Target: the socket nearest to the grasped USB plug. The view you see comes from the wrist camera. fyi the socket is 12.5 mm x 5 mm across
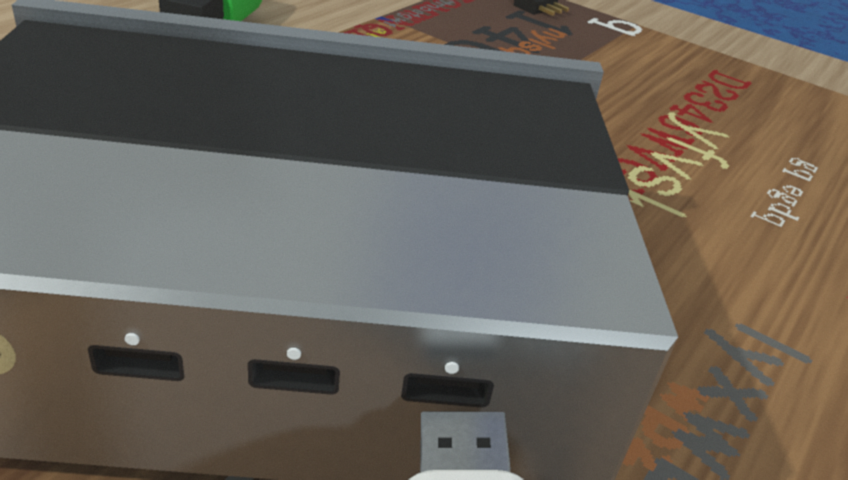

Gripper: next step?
Turn the grasped USB plug 7° clockwise, as seen from its tail end. Move the grasped USB plug 2 mm left and 1 mm away from the camera. Then push it straight in.

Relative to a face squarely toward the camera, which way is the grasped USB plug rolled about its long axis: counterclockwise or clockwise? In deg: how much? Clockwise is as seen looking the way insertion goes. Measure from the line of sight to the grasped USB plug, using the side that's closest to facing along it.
clockwise, 3°
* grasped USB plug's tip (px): (462, 420)
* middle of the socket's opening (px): (447, 390)
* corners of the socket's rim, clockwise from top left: (408, 375), (490, 383), (484, 404), (405, 397)
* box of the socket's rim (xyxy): [405, 375, 490, 404]
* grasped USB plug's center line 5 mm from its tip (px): (463, 449)
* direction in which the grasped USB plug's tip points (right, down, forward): [0.01, -0.59, 0.80]
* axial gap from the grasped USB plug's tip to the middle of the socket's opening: 7 mm
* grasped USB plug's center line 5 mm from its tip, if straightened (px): (463, 449)
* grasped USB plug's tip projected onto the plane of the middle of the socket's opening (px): (461, 385)
